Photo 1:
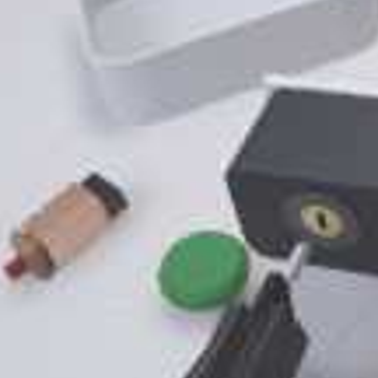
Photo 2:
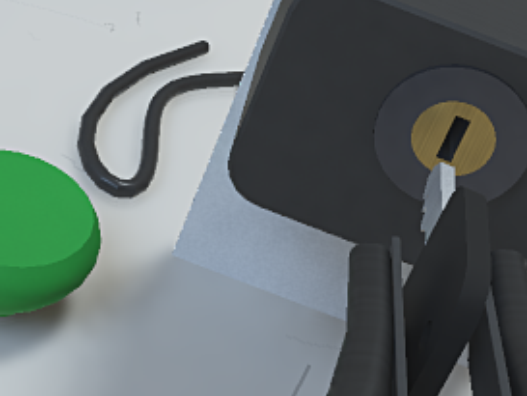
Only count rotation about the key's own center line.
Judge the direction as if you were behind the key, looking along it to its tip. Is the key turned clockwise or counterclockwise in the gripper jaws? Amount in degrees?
clockwise, 21.3°
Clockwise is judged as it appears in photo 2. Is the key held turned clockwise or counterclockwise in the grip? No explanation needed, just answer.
clockwise
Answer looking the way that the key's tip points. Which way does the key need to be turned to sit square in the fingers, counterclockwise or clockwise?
counterclockwise
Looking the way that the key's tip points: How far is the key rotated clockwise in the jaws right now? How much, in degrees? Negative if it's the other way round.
21.3
